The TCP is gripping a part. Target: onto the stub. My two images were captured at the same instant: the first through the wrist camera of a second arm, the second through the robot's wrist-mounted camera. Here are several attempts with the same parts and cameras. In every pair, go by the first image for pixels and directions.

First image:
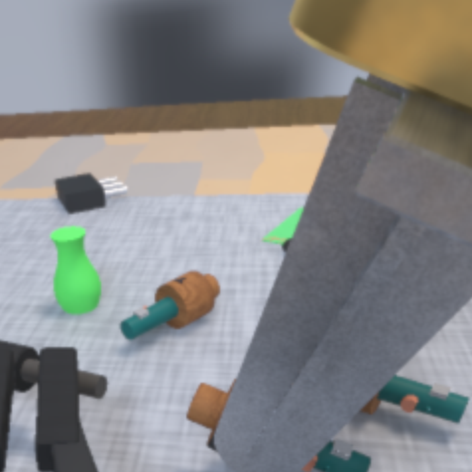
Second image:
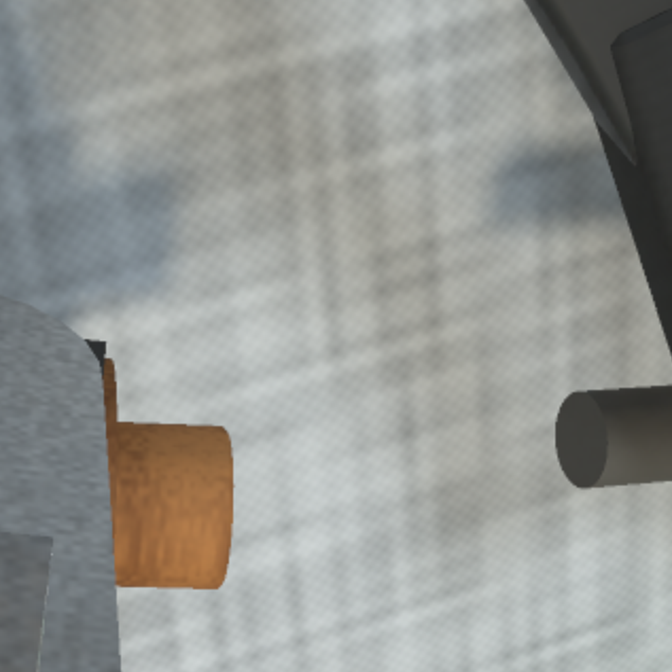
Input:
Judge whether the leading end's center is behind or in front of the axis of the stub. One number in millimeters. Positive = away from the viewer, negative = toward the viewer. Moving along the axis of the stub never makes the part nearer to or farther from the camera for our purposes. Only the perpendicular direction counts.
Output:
2

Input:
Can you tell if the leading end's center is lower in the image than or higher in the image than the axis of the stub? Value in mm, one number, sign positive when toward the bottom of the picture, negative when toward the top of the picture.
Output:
-2

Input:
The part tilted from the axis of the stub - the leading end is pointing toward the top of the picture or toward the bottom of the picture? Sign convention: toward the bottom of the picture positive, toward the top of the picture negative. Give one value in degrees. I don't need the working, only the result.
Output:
-10

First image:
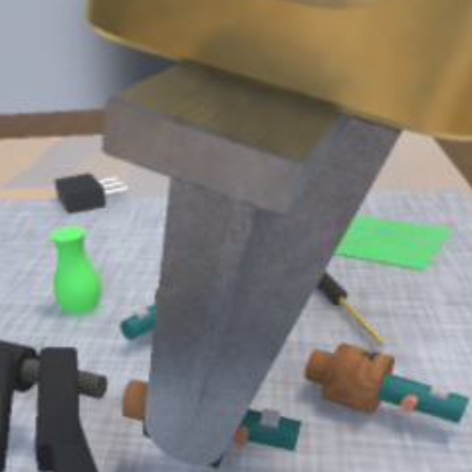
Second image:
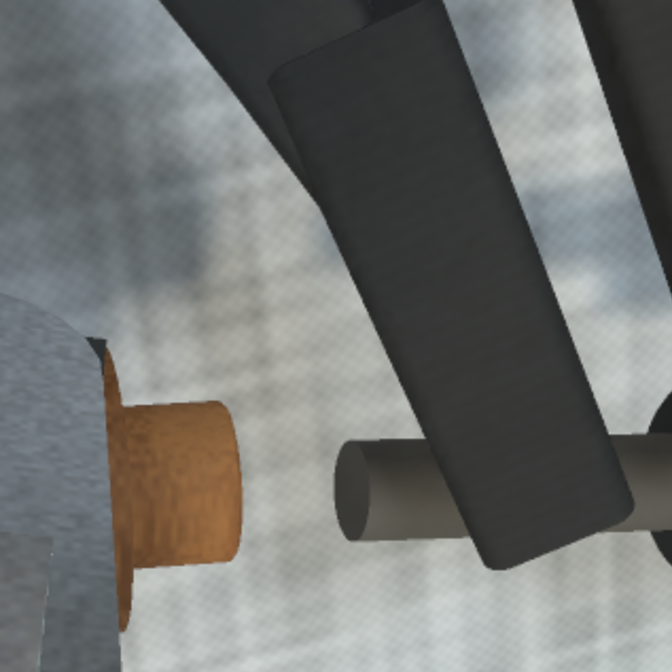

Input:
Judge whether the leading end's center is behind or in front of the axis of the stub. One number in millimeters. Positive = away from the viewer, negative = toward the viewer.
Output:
1

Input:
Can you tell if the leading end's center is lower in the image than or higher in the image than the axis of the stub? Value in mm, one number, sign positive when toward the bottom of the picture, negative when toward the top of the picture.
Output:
1

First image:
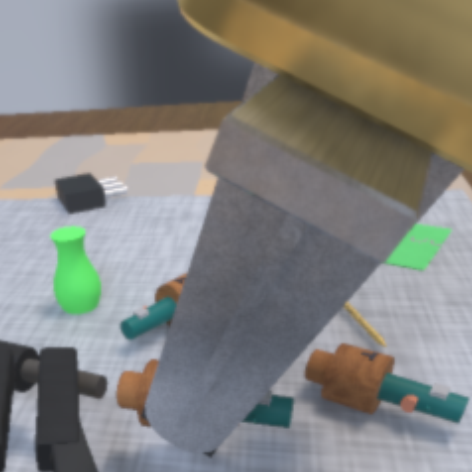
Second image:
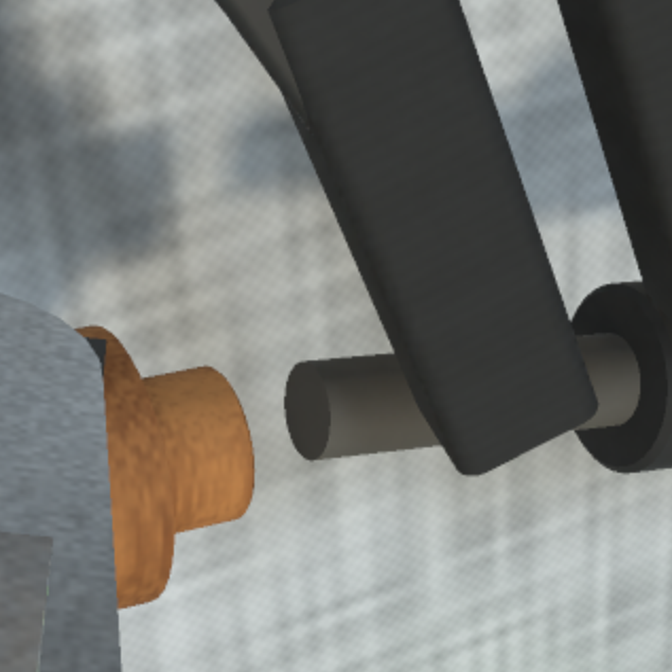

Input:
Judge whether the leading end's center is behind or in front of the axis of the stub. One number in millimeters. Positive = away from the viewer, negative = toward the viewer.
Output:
3

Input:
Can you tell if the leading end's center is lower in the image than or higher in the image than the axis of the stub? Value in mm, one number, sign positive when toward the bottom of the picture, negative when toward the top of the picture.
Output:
-1

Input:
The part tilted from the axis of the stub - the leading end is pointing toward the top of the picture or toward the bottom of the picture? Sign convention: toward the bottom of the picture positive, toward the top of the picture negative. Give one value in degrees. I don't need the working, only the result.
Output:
5

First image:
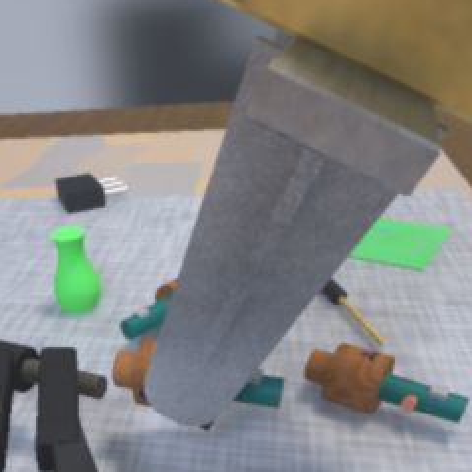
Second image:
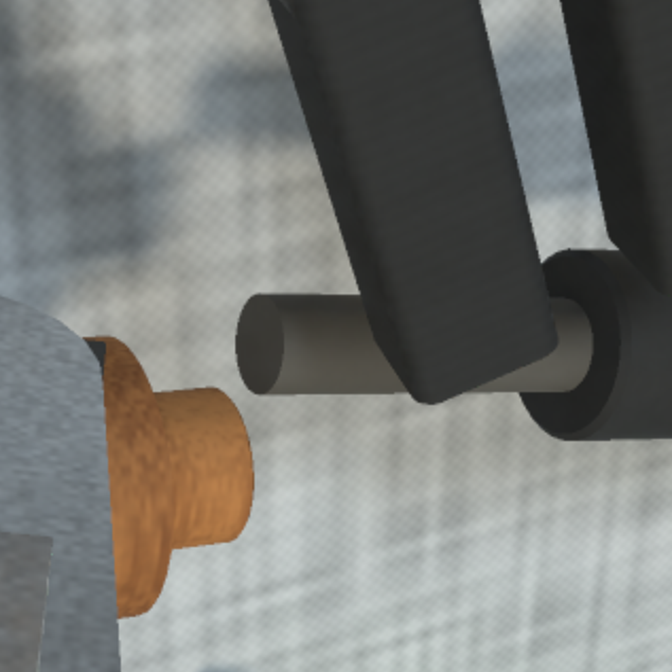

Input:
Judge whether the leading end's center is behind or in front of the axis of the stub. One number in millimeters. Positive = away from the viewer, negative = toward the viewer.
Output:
7

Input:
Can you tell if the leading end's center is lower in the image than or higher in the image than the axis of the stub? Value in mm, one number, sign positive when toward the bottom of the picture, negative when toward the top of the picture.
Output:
-7

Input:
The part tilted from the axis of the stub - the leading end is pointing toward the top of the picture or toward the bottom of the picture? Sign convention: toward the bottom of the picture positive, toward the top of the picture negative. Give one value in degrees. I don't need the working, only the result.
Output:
3
